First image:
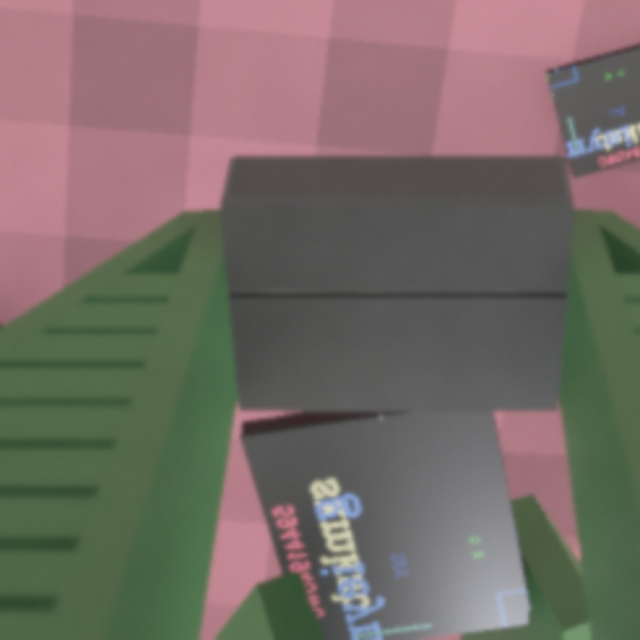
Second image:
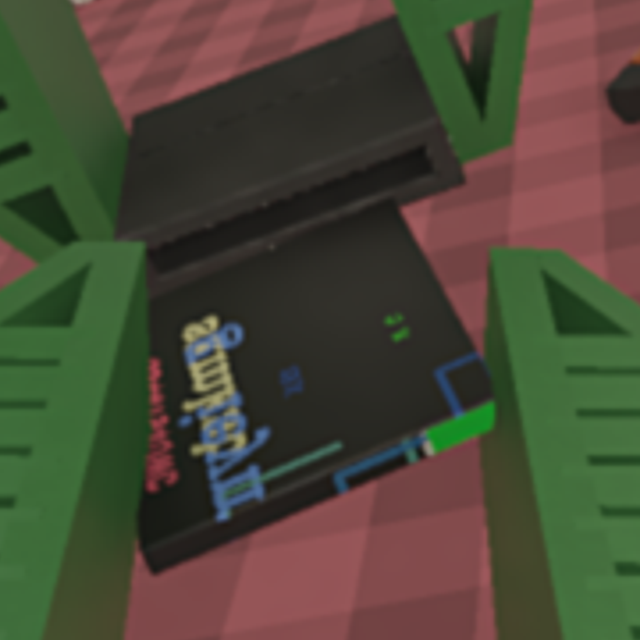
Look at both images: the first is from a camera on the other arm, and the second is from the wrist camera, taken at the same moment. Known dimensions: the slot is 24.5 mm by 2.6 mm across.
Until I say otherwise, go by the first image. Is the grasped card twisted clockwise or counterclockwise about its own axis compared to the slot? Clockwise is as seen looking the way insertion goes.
clockwise

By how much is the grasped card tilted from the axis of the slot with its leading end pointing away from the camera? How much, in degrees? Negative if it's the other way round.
3

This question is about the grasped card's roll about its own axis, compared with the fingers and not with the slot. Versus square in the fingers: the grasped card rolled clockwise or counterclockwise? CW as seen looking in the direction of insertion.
counterclockwise

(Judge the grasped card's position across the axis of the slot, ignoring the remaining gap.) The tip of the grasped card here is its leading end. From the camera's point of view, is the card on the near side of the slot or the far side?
The far side.

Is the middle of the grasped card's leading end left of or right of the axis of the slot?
left

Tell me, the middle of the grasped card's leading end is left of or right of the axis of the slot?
left

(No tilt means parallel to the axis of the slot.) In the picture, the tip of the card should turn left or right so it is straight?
right

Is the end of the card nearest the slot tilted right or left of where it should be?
left
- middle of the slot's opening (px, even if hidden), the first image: [398, 386]
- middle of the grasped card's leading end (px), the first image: [364, 409]
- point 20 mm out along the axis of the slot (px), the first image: [399, 530]
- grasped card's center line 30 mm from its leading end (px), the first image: [416, 619]
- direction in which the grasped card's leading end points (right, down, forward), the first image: [-0.16, -0.88, -0.45]
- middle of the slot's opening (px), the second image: [289, 213]
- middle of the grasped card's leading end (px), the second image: [258, 265]
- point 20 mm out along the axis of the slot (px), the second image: [294, 355]
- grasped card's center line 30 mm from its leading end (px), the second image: [322, 469]
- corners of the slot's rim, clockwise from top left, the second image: [145, 253], [424, 147], [435, 174], [158, 278]
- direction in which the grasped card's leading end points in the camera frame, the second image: [-0.17, -0.26, 0.95]
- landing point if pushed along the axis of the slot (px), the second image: [258, 238]
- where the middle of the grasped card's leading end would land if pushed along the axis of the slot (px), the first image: [363, 377]
